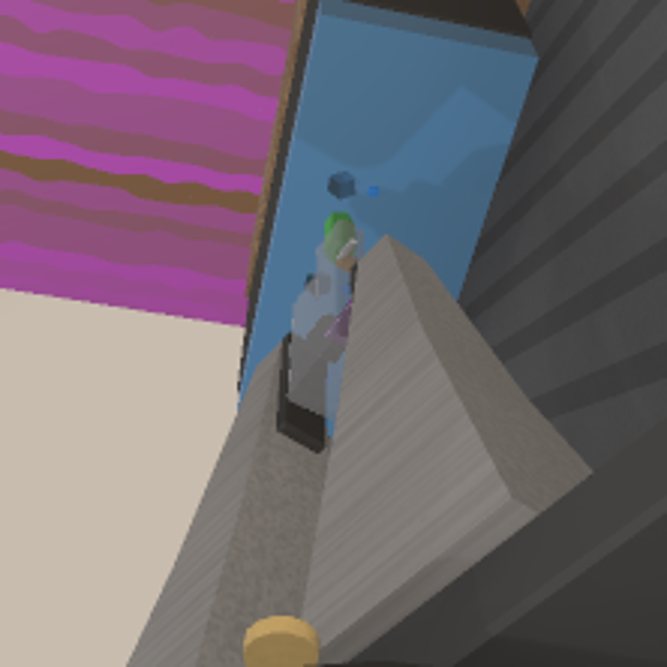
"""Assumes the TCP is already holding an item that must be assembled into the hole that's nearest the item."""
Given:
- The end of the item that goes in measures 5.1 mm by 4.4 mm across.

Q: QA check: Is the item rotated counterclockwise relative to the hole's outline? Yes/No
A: No
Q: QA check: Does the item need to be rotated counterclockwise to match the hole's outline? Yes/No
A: Yes
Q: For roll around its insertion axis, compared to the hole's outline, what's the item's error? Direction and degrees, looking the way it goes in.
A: Clockwise 20°
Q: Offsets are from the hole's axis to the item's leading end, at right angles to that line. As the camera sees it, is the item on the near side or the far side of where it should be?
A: the far side
